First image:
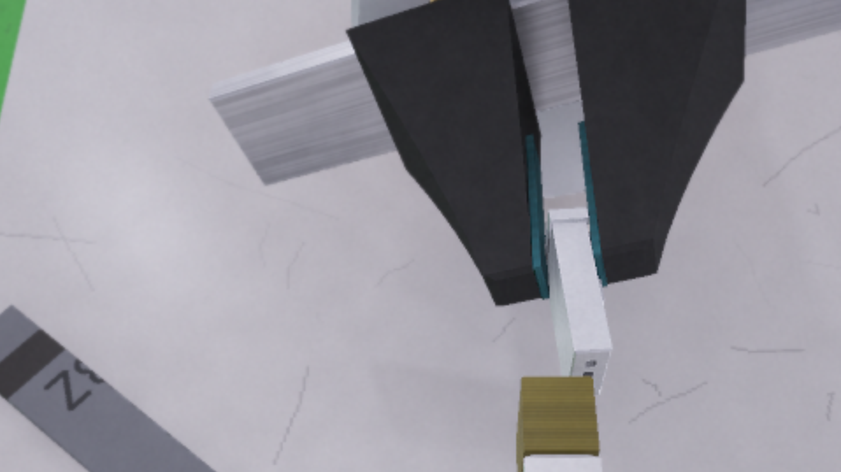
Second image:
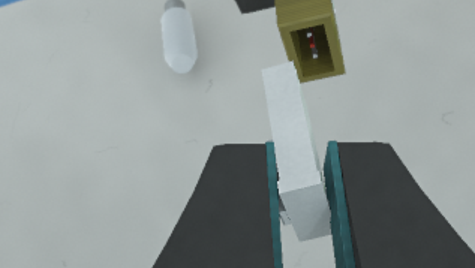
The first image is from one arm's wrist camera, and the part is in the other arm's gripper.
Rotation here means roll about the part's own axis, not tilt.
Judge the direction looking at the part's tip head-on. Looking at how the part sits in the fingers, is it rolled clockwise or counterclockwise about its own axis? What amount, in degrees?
17 degrees clockwise

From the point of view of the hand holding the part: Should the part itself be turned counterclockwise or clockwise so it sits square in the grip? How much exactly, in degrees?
17 degrees clockwise

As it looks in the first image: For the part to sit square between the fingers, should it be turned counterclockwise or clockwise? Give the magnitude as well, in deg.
17 degrees counterclockwise
